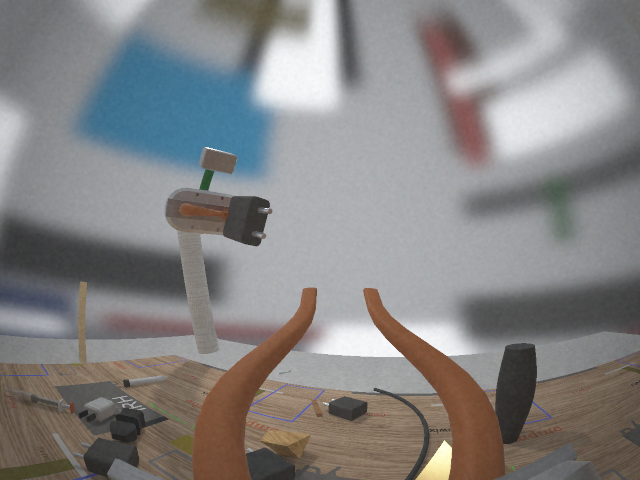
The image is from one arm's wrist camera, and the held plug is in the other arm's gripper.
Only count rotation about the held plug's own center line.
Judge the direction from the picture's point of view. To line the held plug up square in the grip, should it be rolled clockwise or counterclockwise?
counterclockwise
